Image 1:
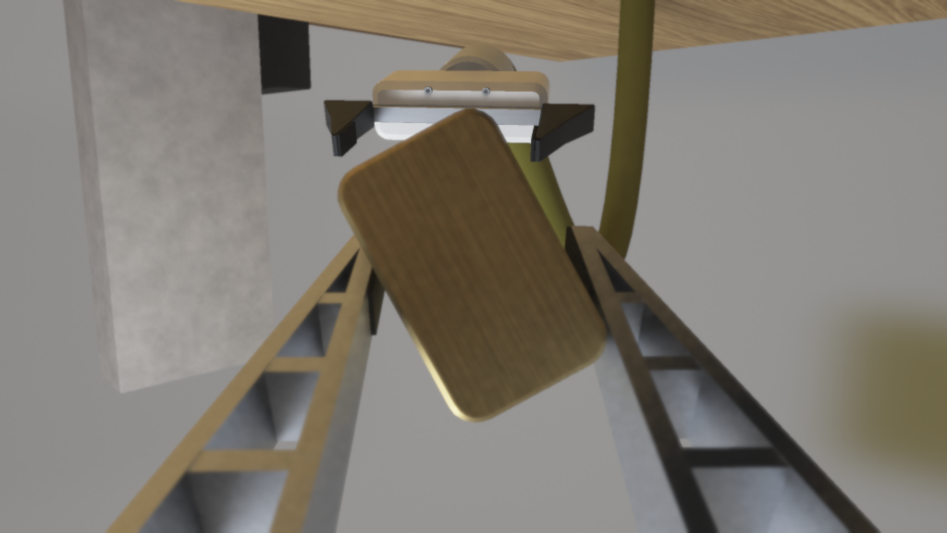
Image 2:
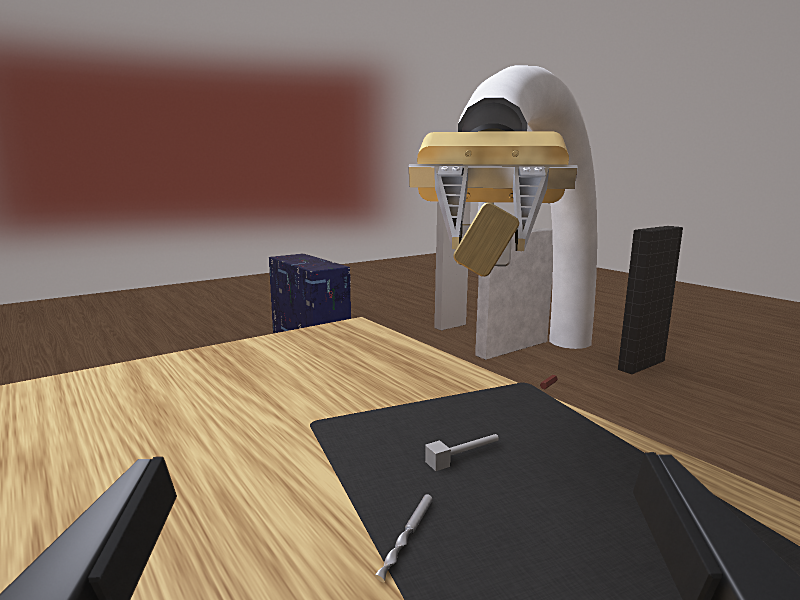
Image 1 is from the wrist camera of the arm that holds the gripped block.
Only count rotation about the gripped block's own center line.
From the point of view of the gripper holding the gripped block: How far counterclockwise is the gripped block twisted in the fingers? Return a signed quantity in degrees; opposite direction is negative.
28.5
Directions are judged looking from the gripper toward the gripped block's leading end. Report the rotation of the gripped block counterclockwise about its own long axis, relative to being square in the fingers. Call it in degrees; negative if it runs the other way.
28.5
